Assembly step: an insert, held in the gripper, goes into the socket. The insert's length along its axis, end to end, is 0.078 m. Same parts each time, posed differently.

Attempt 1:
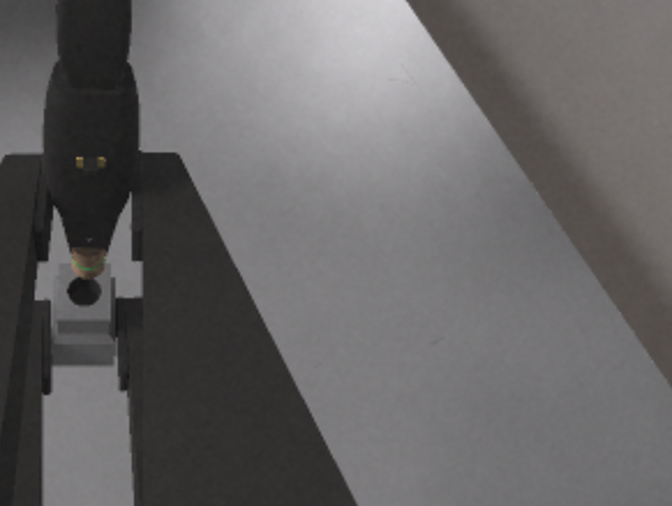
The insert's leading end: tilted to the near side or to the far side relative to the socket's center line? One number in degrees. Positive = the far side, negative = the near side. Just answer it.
0
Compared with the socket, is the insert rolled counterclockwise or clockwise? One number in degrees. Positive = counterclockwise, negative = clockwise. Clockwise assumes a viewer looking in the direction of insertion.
-1
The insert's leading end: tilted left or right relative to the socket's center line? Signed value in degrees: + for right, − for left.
0
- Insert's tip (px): [88, 264]

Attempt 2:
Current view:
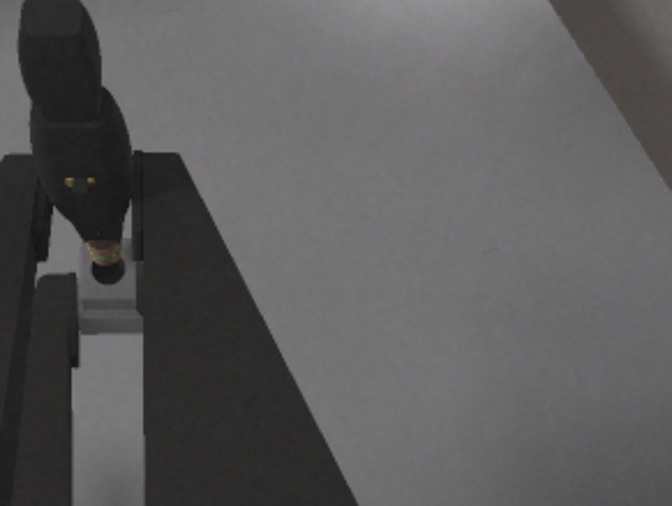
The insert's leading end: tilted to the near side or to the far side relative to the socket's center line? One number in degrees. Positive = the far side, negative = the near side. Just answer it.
-1
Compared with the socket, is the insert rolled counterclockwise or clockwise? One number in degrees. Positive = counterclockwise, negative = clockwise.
-2
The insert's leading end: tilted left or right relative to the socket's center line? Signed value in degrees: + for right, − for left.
+2
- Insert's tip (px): [105, 250]

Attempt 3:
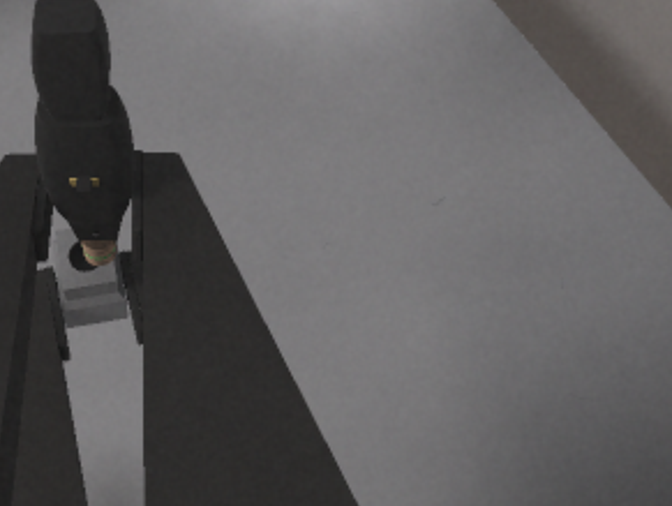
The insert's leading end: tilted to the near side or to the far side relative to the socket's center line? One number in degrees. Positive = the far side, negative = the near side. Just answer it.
0
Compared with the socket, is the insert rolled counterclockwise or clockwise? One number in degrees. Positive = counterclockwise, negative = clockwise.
-9
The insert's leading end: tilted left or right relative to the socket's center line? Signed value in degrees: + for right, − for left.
0
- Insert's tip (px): [100, 251]

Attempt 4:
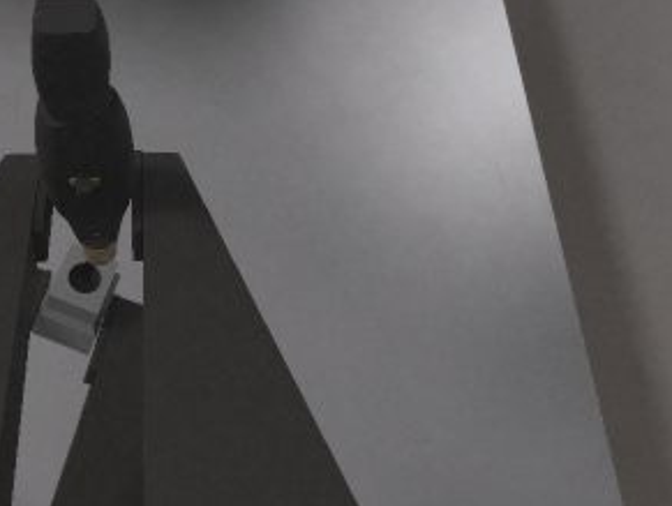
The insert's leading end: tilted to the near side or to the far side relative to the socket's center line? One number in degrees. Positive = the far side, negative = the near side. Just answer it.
+7
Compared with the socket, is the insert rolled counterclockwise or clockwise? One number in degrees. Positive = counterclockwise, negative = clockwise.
+20
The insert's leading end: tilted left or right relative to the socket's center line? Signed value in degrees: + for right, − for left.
+10
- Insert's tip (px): [100, 251]
